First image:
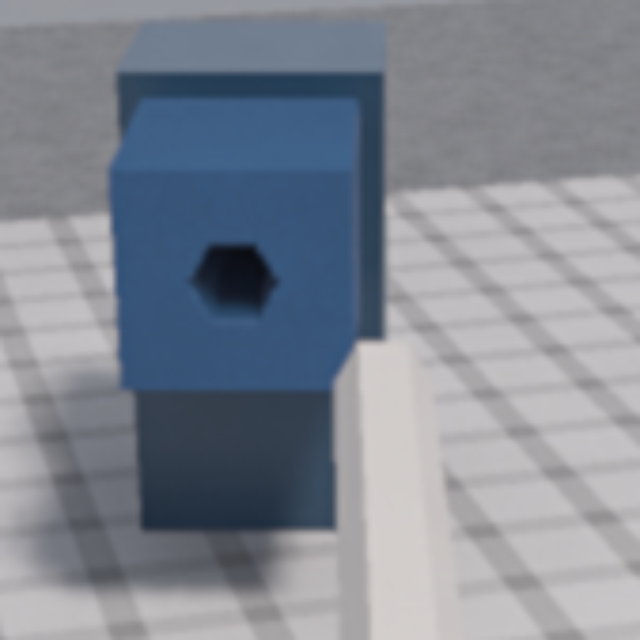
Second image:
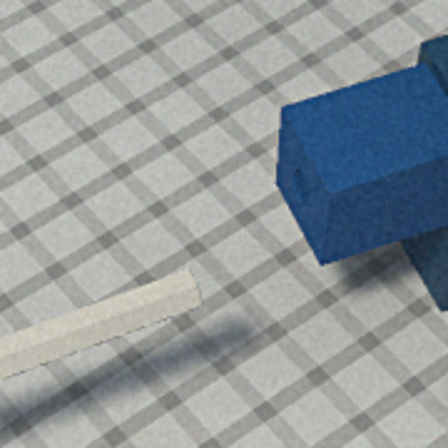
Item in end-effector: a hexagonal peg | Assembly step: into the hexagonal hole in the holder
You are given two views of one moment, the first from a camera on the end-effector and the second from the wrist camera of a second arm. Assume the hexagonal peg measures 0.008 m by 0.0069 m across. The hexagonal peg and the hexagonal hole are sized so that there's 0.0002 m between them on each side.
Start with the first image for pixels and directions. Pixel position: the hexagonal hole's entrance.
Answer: (233, 283)
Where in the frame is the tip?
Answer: (382, 380)
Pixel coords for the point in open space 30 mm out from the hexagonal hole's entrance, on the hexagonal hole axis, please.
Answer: (207, 393)
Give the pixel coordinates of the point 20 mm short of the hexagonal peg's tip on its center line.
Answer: (389, 474)
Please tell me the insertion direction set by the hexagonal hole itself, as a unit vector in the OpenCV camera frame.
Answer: [0.00, -0.43, 0.90]
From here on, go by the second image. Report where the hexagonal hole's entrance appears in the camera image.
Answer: (301, 188)
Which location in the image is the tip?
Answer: (194, 288)
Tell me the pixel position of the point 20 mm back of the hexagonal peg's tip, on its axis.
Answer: (93, 325)
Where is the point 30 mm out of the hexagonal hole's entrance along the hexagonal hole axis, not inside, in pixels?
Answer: (154, 235)
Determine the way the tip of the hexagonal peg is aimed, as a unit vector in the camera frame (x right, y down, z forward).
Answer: [0.92, -0.36, 0.14]
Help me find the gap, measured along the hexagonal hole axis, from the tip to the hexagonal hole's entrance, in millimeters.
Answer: 27.4 mm
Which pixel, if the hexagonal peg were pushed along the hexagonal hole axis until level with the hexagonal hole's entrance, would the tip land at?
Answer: (331, 243)
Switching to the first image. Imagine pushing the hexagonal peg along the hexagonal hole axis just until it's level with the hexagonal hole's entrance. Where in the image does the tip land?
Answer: (386, 281)
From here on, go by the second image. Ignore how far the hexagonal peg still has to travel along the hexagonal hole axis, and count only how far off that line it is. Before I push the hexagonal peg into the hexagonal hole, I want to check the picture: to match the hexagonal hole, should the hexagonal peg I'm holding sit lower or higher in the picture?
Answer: higher
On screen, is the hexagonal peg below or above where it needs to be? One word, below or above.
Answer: below
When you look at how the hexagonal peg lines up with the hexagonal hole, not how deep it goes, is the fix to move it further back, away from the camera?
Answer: Yes
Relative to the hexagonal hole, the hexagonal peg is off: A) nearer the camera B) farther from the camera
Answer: A
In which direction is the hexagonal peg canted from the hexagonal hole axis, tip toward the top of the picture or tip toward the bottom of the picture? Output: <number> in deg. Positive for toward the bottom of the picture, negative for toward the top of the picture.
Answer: -2
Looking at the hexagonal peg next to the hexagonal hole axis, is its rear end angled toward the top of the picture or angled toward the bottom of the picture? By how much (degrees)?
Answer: down, 2°
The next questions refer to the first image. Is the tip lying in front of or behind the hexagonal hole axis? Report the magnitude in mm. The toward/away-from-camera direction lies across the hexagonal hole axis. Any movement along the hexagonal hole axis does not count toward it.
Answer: in front, 2.3 mm
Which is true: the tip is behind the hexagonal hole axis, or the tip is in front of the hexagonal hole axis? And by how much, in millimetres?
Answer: in front, 2.3 mm
